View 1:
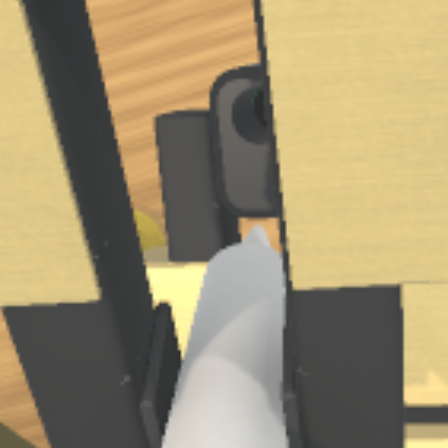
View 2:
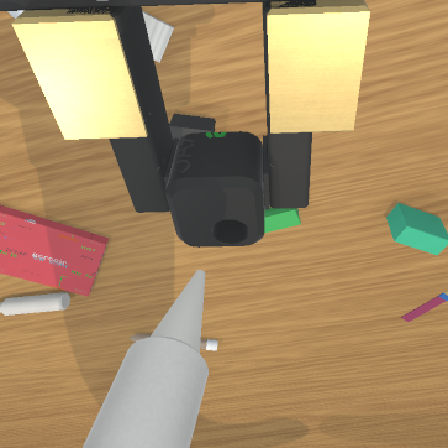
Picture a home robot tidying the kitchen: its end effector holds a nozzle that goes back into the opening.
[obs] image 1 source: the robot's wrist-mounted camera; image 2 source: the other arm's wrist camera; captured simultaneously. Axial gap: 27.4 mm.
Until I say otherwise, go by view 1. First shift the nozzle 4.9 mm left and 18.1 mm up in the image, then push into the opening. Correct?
No. Tilt the nozzle's back end 7.7 degrees left and 11.2 degrees up in the image, pivoting on its leading end. Then make that move, and push it straight in.
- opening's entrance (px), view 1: (259, 115)
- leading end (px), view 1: (258, 230)
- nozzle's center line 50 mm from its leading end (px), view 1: (237, 367)
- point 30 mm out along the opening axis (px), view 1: (225, 131)
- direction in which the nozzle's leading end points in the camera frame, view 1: [0.00, -0.51, 0.86]
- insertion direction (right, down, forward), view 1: [0.13, -0.33, 0.94]
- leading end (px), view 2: (200, 273)
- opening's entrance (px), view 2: (230, 231)
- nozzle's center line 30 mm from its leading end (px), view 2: (154, 401)
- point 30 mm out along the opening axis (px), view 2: (223, 323)
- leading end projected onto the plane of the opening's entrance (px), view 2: (211, 190)
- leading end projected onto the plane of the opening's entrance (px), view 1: (284, 204)
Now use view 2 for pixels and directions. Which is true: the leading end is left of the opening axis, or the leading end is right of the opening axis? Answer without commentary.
left
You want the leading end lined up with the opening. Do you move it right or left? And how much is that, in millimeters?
right, 6.8 mm
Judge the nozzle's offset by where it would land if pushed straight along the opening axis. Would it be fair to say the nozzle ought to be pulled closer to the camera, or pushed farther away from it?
pushed
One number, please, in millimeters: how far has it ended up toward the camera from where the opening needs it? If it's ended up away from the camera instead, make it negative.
+17.5 mm
